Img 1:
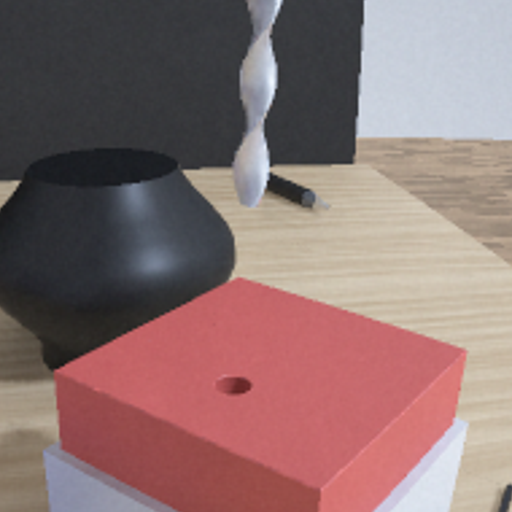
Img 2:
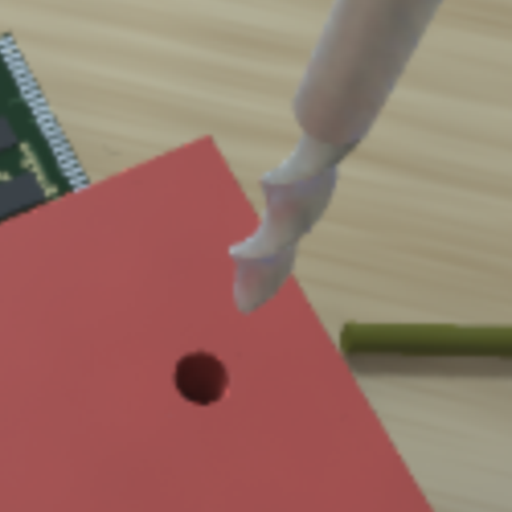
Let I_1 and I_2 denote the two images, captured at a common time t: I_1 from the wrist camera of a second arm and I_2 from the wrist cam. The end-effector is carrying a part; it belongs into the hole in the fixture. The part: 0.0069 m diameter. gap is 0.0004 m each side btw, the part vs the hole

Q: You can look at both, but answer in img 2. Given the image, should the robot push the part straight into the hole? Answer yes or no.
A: No. Tilt the part's tail end 4° right, pivoting on its leading end. Shift the part 3.0 mm right and 1.6 mm up in the image. Then slide it straight in.
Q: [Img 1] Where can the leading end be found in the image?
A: (248, 203)
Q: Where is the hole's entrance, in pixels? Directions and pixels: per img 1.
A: (232, 384)
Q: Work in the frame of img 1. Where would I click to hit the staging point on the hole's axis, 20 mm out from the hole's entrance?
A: (235, 296)
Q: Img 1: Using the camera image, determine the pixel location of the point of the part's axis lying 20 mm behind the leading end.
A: (256, 99)
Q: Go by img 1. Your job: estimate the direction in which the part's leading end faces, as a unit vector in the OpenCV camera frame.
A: [-0.06, 0.89, 0.46]
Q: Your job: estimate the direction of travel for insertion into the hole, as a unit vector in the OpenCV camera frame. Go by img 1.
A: [0.00, 0.87, 0.50]
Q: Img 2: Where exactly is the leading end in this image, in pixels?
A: (248, 285)
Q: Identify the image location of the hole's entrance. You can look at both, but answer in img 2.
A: (202, 378)
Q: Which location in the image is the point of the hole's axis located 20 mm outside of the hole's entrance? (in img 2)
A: (235, 328)
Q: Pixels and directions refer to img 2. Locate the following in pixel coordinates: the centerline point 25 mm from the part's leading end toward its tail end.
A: (295, 188)
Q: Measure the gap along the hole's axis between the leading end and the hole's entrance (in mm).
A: 38.4
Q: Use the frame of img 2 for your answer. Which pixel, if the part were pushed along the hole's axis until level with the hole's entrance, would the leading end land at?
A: (181, 389)
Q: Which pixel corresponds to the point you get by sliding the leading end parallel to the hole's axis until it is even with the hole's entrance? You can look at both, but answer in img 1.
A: (241, 378)
